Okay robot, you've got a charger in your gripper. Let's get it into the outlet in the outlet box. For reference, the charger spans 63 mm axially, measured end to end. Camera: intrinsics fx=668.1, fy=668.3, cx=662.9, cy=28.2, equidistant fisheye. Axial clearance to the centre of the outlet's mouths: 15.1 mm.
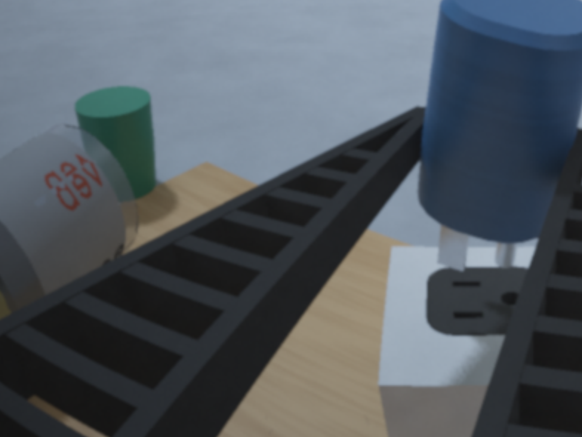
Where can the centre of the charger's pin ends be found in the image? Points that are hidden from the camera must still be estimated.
(479,255)
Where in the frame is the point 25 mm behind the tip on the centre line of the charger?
(493,169)
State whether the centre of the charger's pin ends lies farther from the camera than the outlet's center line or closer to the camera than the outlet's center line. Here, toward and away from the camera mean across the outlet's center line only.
Closer
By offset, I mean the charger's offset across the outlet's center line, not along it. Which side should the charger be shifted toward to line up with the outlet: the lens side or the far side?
the far side
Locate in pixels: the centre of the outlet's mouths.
(488,298)
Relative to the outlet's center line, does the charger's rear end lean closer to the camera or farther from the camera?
Closer
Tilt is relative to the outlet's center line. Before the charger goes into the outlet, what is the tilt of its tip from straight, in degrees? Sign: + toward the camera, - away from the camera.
-9°
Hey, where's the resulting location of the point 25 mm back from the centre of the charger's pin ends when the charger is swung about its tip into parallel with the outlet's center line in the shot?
(479,159)
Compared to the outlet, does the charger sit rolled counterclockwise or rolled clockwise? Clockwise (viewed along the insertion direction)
Clockwise
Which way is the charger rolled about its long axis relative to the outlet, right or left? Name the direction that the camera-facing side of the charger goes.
Left
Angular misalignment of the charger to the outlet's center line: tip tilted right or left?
Left
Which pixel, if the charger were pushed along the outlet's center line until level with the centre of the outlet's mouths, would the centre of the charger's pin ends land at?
(480,305)
